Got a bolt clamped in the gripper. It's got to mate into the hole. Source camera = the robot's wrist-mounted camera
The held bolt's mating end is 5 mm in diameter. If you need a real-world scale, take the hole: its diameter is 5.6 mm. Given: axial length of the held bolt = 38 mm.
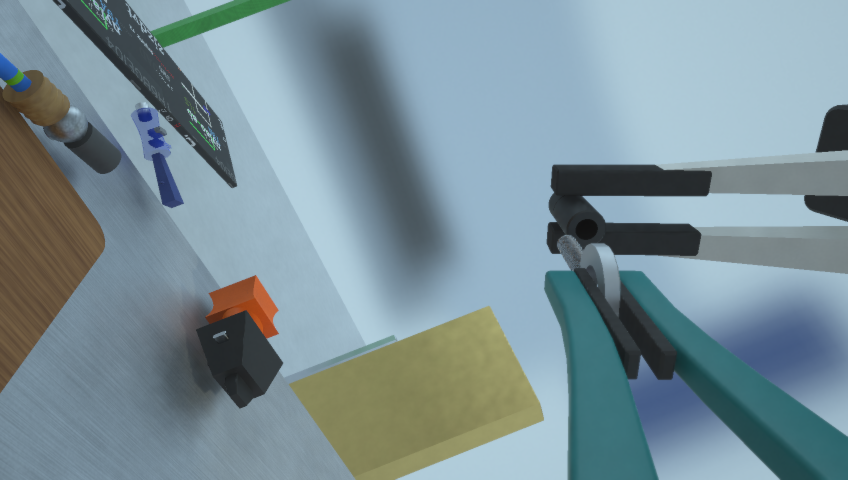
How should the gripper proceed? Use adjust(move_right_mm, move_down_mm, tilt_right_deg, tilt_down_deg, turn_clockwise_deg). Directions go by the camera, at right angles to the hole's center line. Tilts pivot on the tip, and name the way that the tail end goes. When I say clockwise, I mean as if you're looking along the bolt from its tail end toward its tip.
adjust(4.8, -3.6, 0, 0, 0)

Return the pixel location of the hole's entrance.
[586, 229]

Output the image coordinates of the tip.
[566, 243]

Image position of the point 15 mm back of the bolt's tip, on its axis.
[581, 266]

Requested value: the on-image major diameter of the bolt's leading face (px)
20 px

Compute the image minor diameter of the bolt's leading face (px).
17 px

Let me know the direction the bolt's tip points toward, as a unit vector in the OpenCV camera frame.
[0.03, -0.34, 0.94]

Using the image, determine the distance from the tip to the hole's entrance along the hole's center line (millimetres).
0.7 mm

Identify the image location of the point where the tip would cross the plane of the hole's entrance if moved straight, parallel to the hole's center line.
[565, 242]
